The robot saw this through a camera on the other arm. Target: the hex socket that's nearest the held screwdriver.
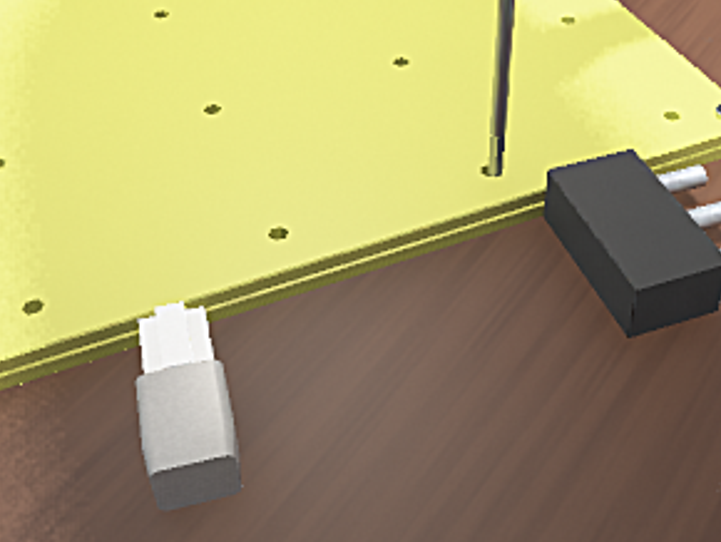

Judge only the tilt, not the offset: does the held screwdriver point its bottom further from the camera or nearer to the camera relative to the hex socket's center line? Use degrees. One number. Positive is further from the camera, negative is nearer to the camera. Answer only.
-6
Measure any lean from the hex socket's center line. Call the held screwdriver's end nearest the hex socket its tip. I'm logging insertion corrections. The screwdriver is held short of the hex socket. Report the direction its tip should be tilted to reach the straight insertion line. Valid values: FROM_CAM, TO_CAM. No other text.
FROM_CAM
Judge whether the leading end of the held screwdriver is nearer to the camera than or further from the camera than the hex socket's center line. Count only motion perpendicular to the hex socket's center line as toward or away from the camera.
nearer
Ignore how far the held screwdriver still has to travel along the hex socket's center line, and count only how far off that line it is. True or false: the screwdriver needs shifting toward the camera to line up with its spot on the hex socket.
False
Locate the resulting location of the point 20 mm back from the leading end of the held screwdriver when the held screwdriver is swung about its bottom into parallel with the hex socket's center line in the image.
(499, 94)
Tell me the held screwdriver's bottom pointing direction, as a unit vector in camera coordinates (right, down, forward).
[-0.03, 0.81, 0.58]
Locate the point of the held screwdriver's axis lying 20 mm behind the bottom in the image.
(500, 88)
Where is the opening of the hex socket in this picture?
(489, 170)
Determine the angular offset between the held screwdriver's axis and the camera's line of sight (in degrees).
57
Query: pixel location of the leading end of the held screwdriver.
(495, 173)
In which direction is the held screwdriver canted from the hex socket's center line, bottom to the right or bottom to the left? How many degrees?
1° left
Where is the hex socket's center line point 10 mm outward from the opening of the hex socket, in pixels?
(491, 132)
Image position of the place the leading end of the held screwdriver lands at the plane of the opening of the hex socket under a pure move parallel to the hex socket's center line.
(494, 180)
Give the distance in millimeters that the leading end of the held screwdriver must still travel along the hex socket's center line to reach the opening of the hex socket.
1.9 mm
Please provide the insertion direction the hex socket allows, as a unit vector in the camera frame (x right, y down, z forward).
[-0.01, 0.75, 0.66]
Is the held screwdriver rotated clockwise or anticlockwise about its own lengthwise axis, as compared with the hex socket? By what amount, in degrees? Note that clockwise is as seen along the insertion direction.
Can't tell exactly from this view: somewhere between 18° clockwise and 39° anticlockwise. A closer look or another angle would help.
